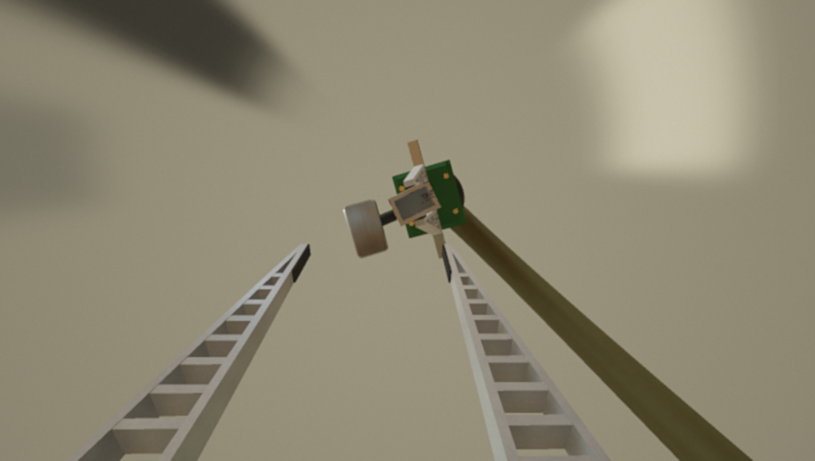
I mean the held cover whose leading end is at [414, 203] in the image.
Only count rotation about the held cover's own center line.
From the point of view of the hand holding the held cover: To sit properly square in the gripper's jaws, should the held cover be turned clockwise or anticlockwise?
anticlockwise
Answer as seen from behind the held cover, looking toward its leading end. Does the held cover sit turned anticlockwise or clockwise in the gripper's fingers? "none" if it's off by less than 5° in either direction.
clockwise
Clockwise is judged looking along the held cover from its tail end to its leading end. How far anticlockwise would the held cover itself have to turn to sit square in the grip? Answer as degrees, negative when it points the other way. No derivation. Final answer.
11
